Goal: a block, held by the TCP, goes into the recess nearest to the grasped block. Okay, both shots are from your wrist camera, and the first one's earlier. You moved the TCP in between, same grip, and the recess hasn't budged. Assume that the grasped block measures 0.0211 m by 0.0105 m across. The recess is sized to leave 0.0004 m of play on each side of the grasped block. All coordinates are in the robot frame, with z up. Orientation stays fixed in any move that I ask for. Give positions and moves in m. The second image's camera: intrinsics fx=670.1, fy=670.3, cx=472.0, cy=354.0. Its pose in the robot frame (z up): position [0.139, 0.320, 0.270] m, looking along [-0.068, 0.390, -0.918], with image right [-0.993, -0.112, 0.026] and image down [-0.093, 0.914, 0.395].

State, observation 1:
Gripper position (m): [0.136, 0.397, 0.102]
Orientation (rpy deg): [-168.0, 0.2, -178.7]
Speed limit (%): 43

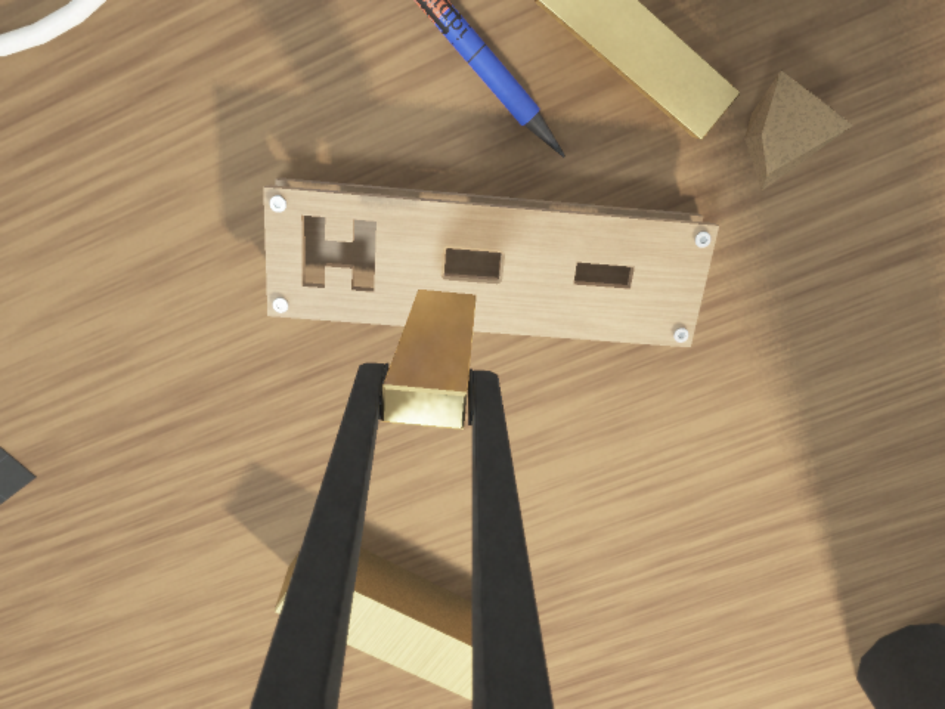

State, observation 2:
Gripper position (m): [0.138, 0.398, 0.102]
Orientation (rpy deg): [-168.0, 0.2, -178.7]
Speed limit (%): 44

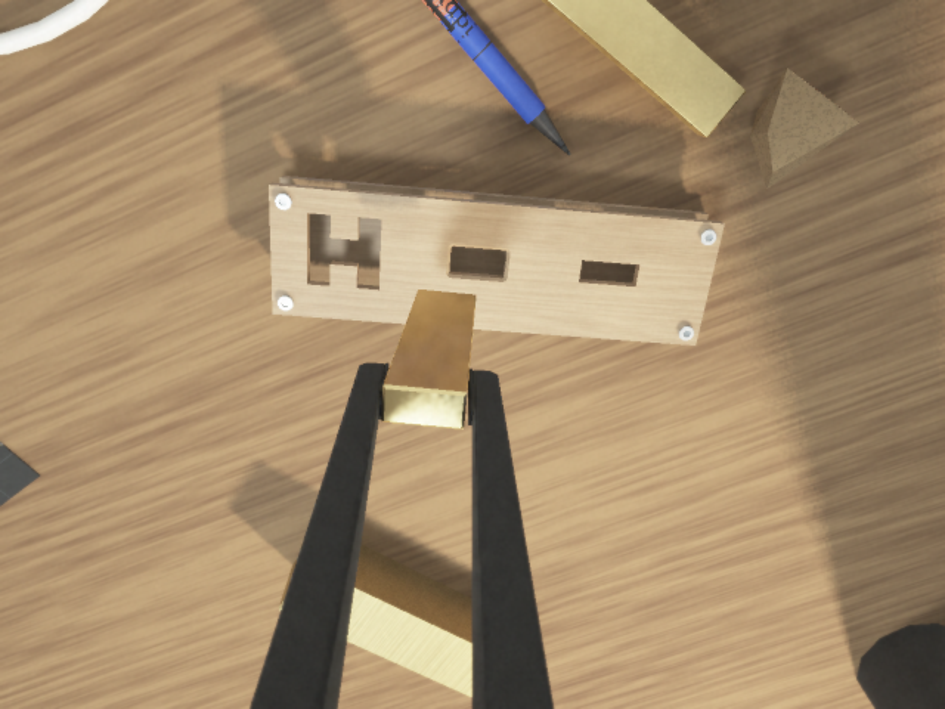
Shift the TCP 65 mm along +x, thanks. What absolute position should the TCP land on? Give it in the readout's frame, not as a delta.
[0.203, 0.398, 0.102]
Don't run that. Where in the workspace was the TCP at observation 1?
[0.136, 0.397, 0.102]
